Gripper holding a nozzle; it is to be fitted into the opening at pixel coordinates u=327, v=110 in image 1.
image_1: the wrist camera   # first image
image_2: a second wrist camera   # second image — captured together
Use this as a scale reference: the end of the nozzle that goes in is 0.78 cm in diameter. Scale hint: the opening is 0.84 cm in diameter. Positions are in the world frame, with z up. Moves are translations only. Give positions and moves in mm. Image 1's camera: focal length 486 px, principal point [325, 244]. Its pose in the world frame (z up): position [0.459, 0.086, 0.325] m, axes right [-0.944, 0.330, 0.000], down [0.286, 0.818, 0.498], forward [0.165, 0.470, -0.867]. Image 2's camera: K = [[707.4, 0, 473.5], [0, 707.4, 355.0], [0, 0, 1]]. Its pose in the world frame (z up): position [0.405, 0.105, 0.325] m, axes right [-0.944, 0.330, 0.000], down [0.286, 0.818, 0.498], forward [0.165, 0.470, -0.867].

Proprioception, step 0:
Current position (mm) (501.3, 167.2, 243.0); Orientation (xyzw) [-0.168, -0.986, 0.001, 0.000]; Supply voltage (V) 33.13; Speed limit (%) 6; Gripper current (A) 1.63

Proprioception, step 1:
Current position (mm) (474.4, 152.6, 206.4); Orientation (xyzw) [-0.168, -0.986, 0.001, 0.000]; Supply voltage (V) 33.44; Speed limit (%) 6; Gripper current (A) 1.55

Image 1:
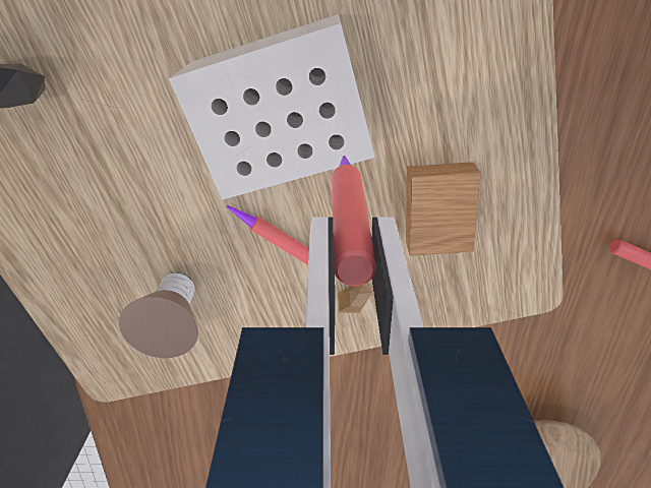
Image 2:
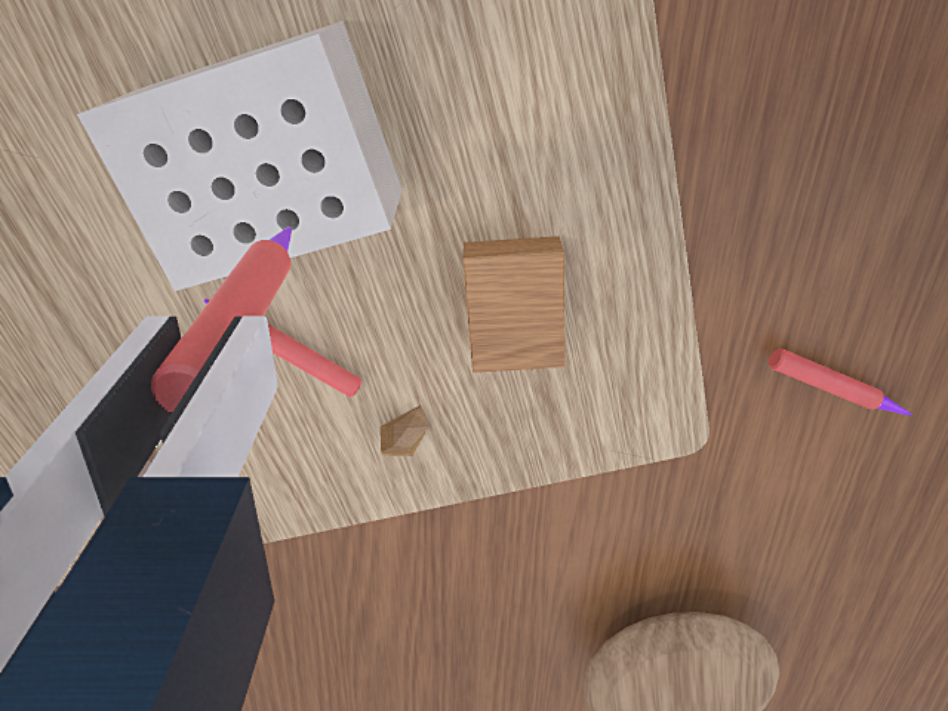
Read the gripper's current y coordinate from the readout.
152.6 mm
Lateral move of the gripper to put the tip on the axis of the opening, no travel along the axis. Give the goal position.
(480.2, 149.3, 206.4)
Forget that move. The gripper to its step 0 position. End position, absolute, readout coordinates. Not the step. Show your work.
Now at (474.4, 152.6, 206.4)
Move by (26.9, 14.6, 36.6)
x: 474.4 + 26.9 = 501.3
y: 152.6 + 14.6 = 167.2
z: 206.4 + 36.6 = 243.0
Answer: (501.3, 167.2, 243.0)
